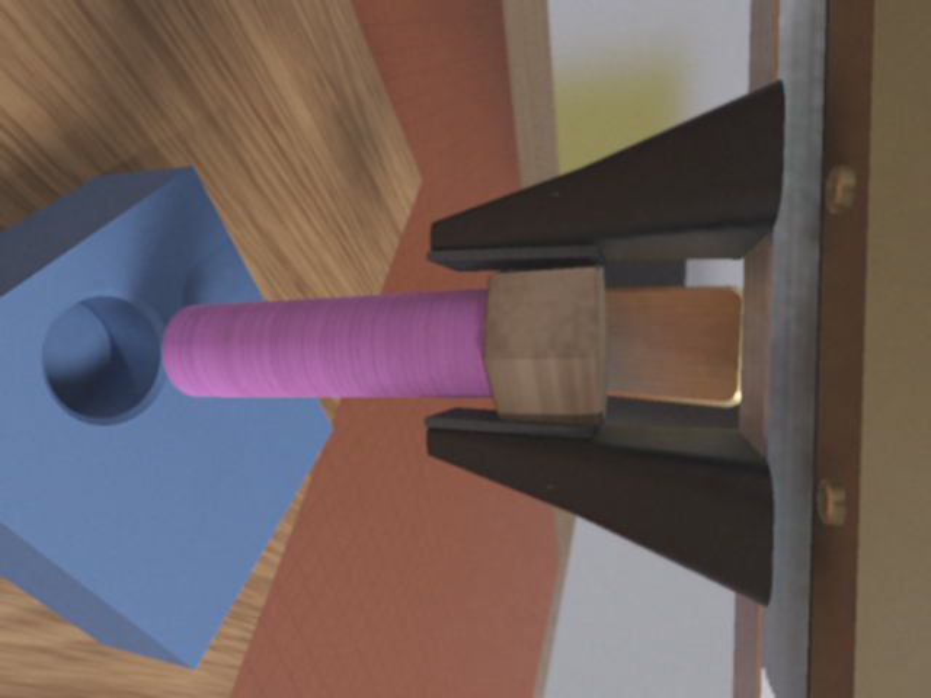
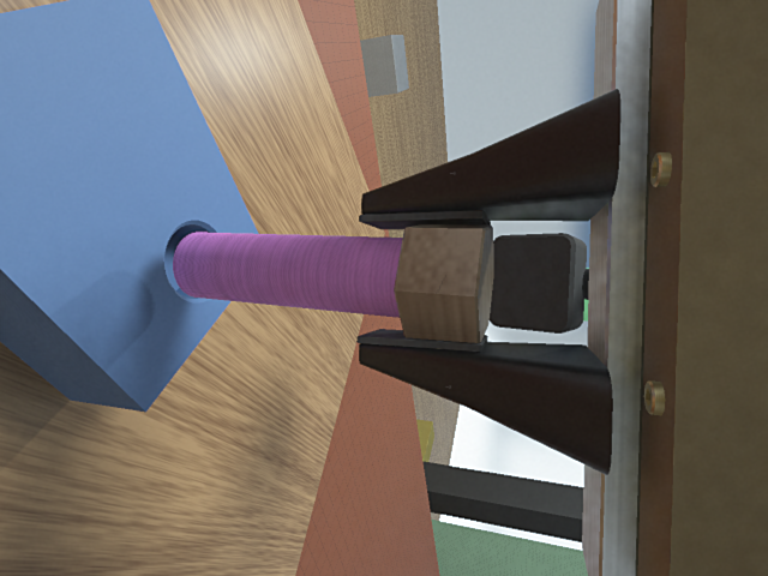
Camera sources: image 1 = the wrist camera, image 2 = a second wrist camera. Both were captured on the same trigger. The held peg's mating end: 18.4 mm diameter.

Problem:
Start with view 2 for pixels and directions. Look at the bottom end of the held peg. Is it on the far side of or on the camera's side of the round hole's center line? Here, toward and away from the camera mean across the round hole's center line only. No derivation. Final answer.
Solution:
camera's side
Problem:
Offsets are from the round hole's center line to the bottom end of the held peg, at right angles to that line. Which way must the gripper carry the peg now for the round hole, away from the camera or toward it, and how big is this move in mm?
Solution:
Away from the camera, 10 mm.
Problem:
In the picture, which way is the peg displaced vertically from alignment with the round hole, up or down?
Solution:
Down
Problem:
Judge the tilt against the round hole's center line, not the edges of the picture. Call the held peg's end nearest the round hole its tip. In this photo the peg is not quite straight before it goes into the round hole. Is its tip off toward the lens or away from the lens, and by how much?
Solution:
Away from the lens, 2°
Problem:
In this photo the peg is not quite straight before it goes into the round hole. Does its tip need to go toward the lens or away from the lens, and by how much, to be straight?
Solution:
Toward the lens, 2°
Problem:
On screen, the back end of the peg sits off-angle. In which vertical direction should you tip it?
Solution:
Up
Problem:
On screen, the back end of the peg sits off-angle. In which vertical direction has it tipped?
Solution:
Down
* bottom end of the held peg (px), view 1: [199, 350]
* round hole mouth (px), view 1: [113, 357]
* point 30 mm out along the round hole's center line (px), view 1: [240, 362]
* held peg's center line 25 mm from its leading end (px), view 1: [307, 347]
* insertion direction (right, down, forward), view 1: [-0.94, -0.02, 0.33]
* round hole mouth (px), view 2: [198, 261]
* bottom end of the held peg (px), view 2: [200, 265]
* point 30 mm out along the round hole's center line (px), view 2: [281, 262]
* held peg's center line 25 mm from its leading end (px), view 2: [274, 269]
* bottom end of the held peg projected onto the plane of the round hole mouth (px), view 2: [171, 264]
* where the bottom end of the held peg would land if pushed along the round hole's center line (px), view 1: [160, 349]
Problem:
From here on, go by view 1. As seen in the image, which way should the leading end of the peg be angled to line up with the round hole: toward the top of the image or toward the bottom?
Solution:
top
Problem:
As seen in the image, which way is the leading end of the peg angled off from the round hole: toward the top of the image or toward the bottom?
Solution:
bottom
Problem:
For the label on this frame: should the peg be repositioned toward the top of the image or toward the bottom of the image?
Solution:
Bottom
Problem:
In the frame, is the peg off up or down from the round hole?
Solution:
up
